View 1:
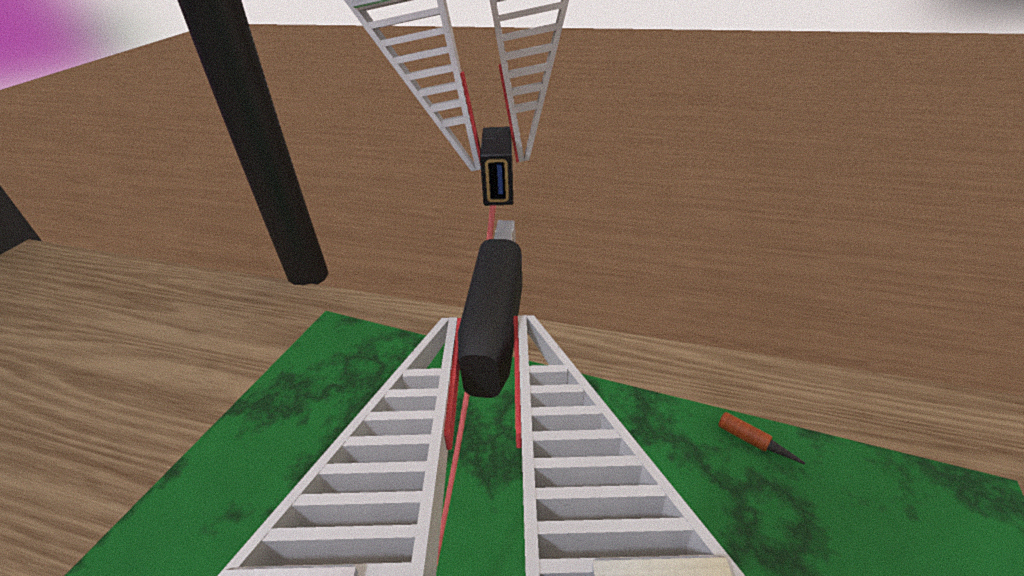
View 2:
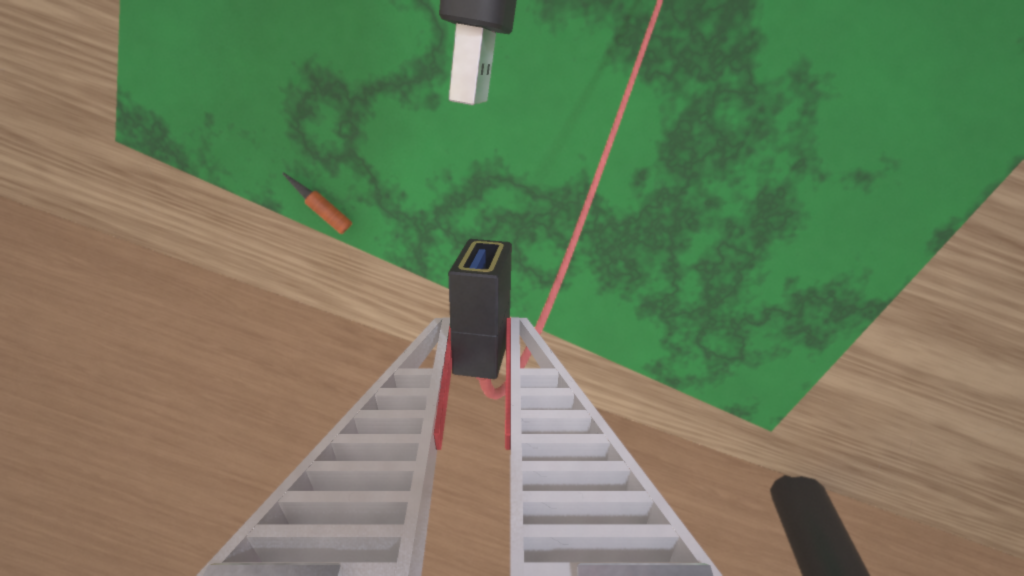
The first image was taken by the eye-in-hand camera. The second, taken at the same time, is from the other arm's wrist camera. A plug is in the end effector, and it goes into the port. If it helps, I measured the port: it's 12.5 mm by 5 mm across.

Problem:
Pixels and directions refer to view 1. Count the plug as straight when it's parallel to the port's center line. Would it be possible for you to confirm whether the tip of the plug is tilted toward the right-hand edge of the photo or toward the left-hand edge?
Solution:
It is tilted toward the right-hand edge.
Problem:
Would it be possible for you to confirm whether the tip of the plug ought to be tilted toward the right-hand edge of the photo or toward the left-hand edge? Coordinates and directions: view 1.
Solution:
It ought to be tilted toward the left-hand edge.
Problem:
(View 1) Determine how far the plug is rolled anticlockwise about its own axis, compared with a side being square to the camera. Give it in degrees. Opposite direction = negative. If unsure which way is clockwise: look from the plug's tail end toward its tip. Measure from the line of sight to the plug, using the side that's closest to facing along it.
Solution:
11.4
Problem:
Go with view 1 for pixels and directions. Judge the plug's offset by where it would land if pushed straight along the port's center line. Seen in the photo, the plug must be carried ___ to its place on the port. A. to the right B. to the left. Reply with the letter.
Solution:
B
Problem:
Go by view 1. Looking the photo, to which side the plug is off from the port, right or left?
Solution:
Right
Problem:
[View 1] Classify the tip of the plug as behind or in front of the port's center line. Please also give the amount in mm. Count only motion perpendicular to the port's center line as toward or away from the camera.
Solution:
3.0 mm behind
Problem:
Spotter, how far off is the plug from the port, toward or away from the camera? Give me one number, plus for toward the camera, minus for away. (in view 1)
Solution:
-3.0 mm
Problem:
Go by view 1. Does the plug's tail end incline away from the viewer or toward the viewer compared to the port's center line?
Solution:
Away
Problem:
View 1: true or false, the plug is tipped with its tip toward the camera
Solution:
true
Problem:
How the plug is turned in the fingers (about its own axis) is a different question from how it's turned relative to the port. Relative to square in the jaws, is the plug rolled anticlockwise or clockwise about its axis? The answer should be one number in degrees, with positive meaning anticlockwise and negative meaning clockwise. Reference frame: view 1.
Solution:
0.3
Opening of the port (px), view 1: (497, 181)
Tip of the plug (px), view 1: (507, 238)
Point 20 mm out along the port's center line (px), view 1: (496, 212)
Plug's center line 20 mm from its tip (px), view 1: (497, 288)
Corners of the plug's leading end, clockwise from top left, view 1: (497, 219), (515, 220), (516, 256), (500, 255)
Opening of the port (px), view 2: (482, 255)
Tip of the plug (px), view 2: (468, 101)
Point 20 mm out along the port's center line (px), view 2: (481, 155)
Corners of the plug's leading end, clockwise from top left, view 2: (448, 100), (464, 97), (487, 101), (473, 105)
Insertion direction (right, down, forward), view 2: [-0.02, 0.88, 0.47]
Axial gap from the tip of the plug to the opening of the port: 28.7 mm
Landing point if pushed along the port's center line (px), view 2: (471, 248)
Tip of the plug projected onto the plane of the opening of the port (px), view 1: (507, 190)
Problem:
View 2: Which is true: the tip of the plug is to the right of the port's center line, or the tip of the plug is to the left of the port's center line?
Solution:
Left
